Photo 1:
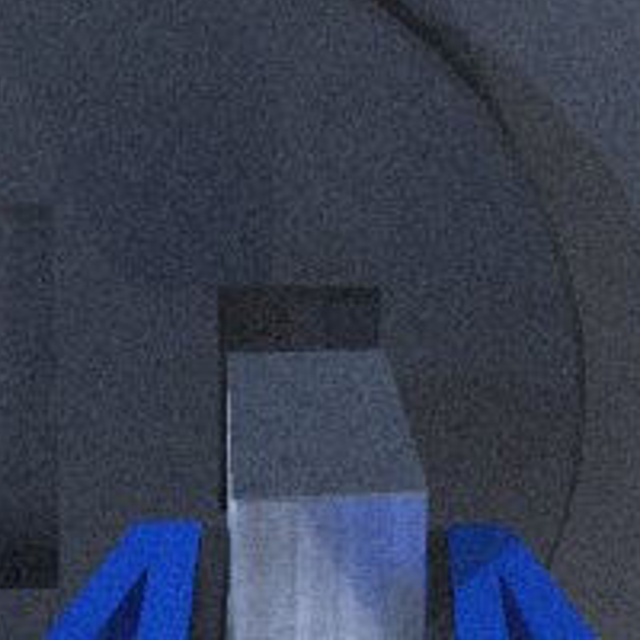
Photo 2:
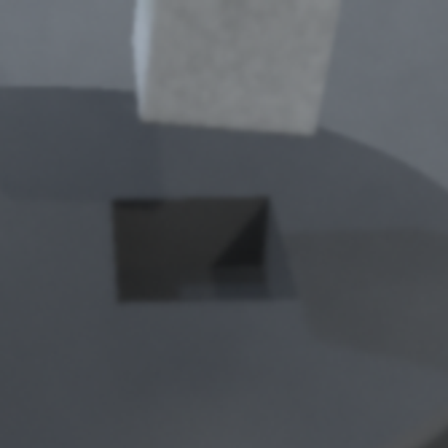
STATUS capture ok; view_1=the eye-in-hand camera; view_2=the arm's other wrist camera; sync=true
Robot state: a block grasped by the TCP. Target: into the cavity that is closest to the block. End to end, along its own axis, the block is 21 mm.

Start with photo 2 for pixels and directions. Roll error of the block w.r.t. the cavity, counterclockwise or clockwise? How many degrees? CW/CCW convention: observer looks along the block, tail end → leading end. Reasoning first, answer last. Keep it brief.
Across its leading end, its midline runs from (136, 81) to (297, 94)
Matched to the cavity, that would run from (136, 81) to (297, 94)
So it's rolled about 0°
Answer: 0°
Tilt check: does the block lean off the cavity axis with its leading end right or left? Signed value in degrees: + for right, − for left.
-5
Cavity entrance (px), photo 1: (299, 400)
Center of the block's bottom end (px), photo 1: (305, 466)
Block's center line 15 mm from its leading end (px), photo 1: (322, 585)
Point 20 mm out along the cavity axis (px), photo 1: (293, 536)
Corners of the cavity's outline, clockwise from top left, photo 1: (217, 285), (380, 286), (379, 514), (219, 512)
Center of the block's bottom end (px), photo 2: (217, 88)
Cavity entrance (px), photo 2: (198, 245)
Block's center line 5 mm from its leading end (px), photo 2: (228, 12)
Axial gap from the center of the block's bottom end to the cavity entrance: 11.5 mm
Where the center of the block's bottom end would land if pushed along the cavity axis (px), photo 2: (207, 243)
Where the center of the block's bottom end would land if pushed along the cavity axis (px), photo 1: (307, 395)
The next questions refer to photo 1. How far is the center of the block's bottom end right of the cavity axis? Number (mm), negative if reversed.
0.7
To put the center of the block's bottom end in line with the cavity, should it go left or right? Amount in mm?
Left, 0.7 mm
